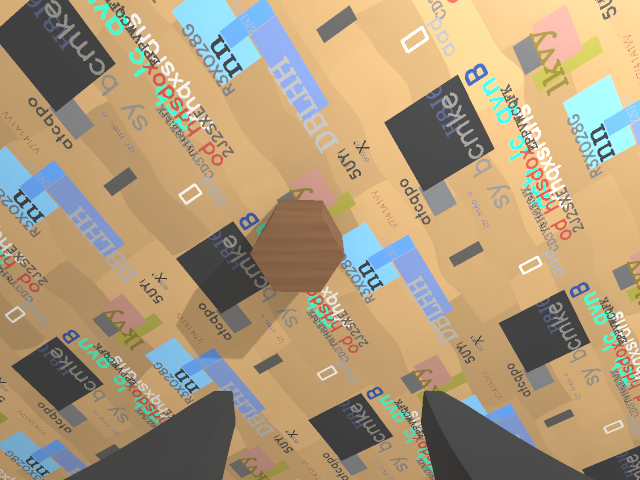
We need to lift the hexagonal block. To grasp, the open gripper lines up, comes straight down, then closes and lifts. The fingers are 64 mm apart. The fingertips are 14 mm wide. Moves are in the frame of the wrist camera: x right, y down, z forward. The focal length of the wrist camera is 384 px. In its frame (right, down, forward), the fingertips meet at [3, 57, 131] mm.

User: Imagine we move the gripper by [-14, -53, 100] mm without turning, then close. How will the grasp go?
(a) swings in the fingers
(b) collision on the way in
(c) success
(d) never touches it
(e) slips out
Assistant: c

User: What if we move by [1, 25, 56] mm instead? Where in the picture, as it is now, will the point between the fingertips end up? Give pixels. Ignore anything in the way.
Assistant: [326, 407]

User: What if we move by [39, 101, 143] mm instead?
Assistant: [379, 461]
